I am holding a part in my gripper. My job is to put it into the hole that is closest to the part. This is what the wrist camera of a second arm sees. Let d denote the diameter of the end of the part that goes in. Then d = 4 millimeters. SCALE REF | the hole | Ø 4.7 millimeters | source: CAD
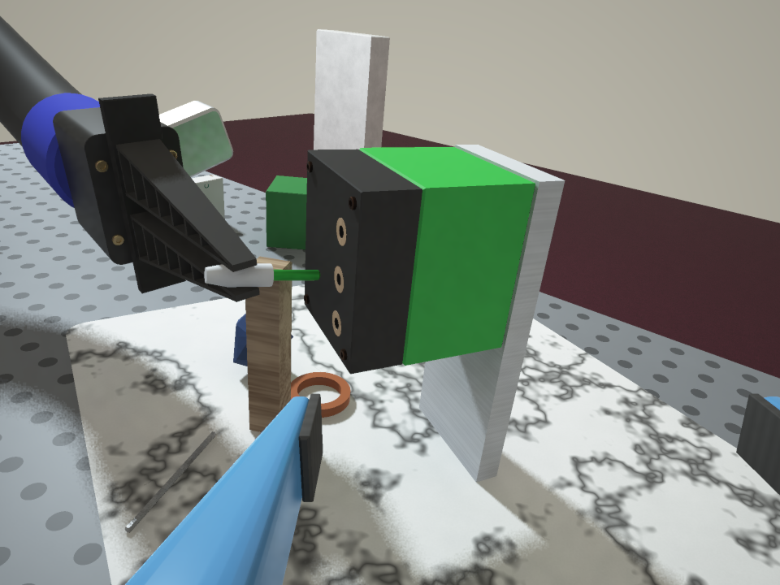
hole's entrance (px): [338, 279]
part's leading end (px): [319, 275]
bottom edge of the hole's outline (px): [339, 285]
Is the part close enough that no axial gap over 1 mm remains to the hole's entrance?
no
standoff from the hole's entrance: 7.4 mm
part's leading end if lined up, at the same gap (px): [320, 281]
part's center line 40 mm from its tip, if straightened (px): [205, 287]
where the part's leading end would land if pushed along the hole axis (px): [338, 273]
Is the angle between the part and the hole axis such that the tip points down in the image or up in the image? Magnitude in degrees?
down, 6°
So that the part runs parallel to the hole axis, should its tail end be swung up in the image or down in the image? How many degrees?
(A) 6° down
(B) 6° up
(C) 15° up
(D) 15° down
A
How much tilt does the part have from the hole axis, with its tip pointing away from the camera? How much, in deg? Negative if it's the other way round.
3
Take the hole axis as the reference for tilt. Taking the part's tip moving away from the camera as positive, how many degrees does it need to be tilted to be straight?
-3°
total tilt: 6°
